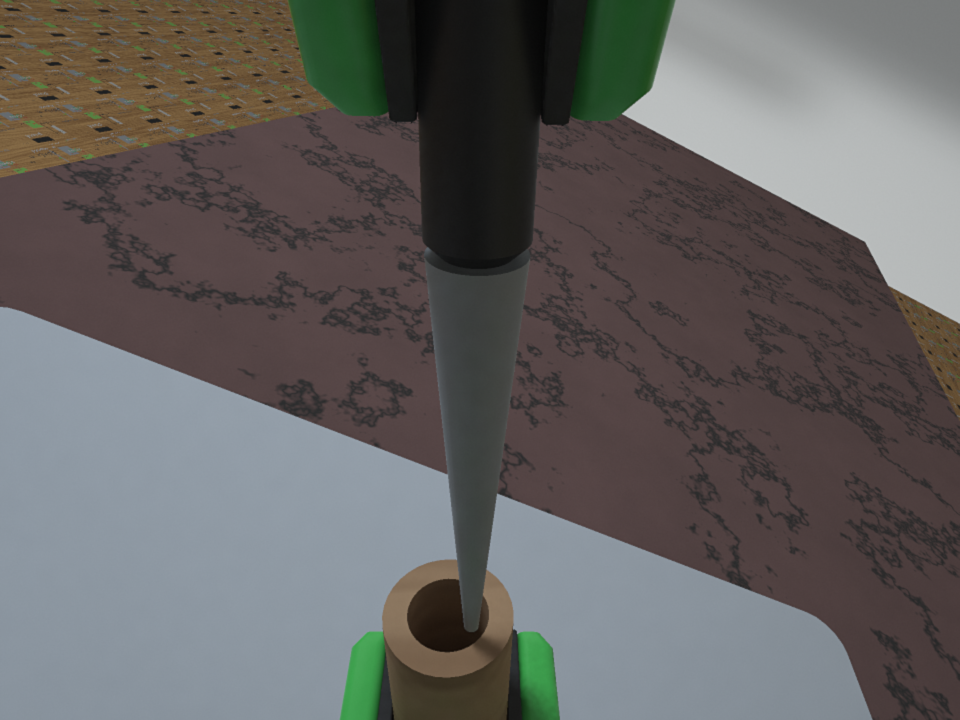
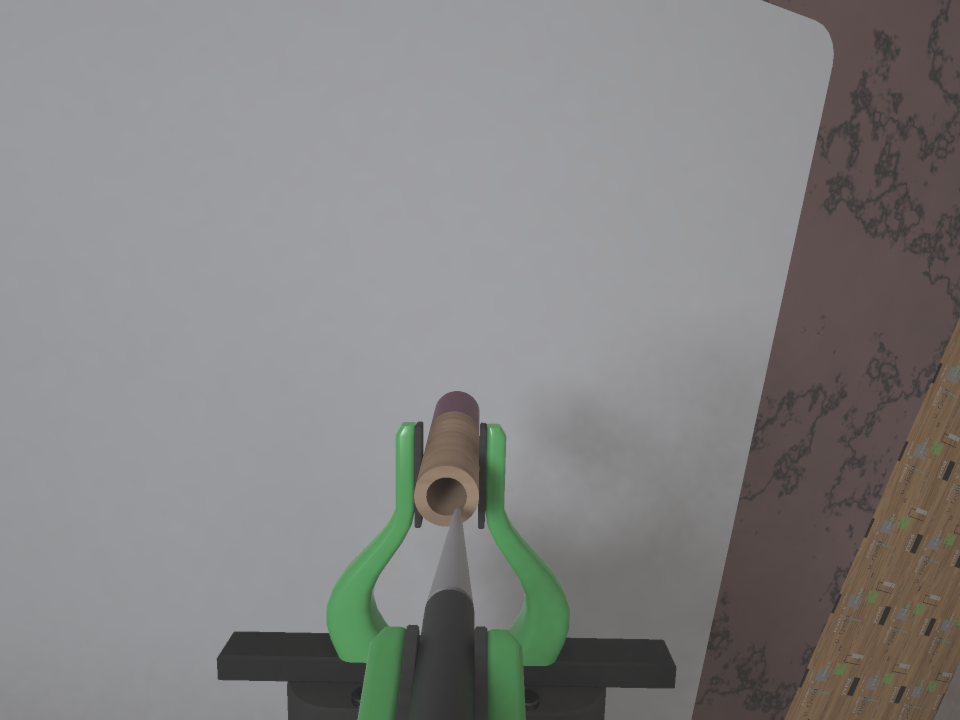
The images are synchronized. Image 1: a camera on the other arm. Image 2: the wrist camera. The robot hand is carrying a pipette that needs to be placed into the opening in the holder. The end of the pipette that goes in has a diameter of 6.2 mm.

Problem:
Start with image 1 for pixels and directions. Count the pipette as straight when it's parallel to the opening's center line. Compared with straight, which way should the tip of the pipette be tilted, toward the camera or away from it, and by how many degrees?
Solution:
Away from the camera, 4°

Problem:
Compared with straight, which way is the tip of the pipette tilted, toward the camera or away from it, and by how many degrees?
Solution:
Toward the camera, 4°

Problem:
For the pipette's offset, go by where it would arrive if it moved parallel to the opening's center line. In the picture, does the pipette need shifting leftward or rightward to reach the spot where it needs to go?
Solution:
It needs shifting leftward.

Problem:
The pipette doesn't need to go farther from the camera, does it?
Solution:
Yes, it does.

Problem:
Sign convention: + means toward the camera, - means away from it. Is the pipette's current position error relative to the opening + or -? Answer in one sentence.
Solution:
The error is +.

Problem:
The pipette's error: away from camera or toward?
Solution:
Toward the camera.
